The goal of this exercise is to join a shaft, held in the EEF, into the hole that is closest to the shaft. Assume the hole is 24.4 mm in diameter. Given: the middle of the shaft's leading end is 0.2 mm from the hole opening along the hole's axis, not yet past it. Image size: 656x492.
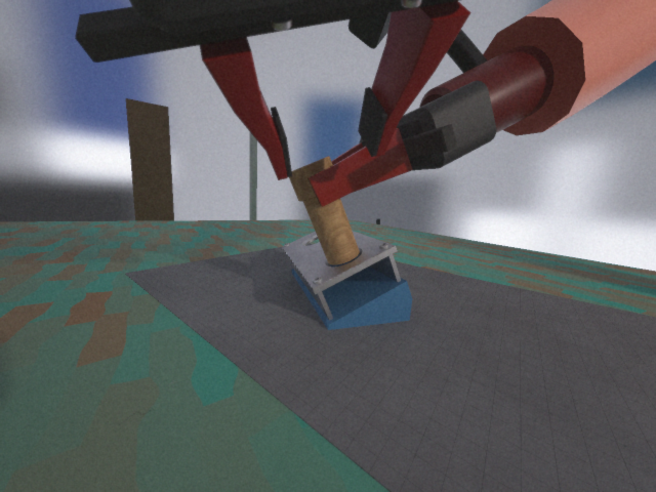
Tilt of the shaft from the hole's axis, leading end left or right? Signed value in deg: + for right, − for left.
0.0
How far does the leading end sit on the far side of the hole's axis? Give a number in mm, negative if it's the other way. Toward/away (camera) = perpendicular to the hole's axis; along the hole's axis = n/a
0.1
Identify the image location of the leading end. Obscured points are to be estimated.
(343, 256)
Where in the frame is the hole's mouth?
(343, 256)
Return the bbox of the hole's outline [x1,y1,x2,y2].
[327, 248, 359, 265]
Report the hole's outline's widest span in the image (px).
34
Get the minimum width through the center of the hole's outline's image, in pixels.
13
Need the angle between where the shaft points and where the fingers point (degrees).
85.8
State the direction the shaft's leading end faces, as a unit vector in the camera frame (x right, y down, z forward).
[0.36, 0.89, 0.29]
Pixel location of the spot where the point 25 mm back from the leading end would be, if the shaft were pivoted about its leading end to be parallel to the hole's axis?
(331, 225)
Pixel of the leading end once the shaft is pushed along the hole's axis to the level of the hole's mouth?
(343, 256)
